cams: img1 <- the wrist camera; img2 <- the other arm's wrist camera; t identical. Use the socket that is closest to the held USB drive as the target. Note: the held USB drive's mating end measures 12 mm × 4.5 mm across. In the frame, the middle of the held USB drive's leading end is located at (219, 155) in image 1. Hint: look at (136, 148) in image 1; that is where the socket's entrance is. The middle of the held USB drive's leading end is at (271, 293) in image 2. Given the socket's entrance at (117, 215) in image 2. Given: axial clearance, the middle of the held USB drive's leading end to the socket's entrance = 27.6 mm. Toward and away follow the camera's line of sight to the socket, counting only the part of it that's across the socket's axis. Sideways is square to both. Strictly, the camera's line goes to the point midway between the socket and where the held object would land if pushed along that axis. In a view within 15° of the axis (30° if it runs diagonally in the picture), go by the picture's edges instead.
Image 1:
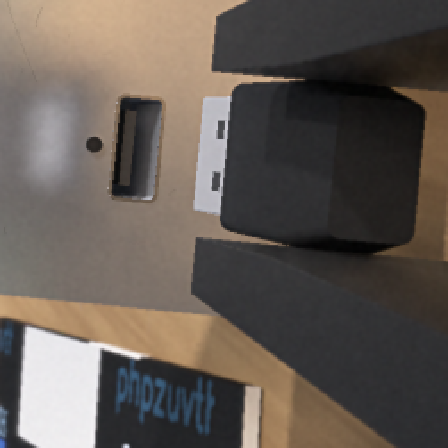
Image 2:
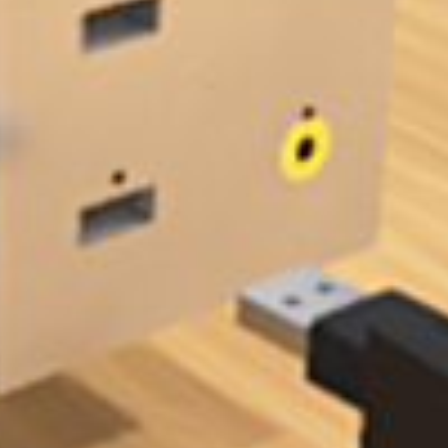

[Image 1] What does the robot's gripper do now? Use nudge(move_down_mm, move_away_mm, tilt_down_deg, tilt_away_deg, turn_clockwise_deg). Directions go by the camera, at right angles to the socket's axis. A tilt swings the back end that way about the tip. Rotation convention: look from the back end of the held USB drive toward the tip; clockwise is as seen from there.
nudge(0.1, 0.3, 0, 0, 0)
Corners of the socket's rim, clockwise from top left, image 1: (120, 96), (162, 100), (153, 200), (111, 196)
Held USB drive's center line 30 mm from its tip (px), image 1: (361, 168)
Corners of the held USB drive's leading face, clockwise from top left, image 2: (235, 291), (309, 262), (306, 295), (234, 325)
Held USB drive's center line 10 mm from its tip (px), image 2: (334, 326)
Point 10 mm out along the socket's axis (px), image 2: (169, 242)
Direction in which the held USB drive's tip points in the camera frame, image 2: [-0.55, -0.30, 0.78]
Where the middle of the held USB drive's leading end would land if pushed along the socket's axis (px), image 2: (117, 213)
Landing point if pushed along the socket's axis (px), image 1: (134, 147)
